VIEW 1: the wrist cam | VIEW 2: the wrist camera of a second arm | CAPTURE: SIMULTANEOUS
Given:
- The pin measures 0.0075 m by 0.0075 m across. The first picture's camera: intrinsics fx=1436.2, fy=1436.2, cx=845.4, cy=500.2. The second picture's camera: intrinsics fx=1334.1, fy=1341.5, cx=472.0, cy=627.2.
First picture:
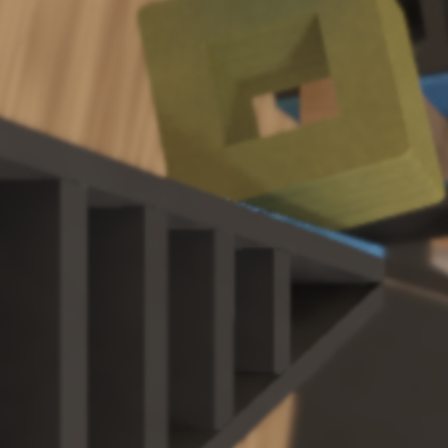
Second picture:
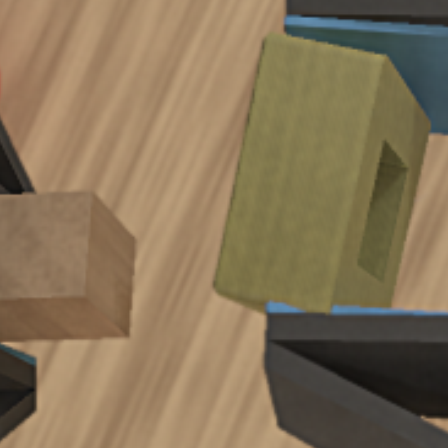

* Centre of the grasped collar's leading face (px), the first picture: (316, 132)
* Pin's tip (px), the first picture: (347, 112)
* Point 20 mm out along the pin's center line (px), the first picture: (255, 38)
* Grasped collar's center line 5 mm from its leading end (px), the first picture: (288, 98)
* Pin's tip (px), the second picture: (111, 266)
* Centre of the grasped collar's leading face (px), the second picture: (274, 190)
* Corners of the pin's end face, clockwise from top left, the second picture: (92, 190), (136, 239), (129, 338), (84, 295)
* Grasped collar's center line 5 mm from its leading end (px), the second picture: (344, 205)
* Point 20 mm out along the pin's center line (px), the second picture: (392, 255)
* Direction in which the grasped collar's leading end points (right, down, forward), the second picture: [-0.96, -0.25, 0.12]
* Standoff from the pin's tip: 0.0119 m
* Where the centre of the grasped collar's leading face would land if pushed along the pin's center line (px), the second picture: (107, 198)
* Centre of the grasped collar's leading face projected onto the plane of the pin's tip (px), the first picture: (365, 166)
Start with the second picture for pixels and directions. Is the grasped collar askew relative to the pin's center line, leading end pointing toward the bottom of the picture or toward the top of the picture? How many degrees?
14° up
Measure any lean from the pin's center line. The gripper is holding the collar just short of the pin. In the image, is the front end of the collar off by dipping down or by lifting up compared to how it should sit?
up
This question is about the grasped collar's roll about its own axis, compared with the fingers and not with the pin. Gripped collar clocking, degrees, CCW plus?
+17°
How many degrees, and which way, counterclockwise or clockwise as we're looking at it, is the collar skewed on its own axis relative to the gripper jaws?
17 degrees counterclockwise
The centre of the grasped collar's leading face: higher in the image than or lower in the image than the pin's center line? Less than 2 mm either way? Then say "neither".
Higher
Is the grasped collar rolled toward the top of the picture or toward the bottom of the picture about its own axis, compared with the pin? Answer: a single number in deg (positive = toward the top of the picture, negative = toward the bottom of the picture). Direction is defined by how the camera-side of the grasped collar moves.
-15
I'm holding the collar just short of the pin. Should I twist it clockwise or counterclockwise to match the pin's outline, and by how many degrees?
Clockwise, 15 degrees.
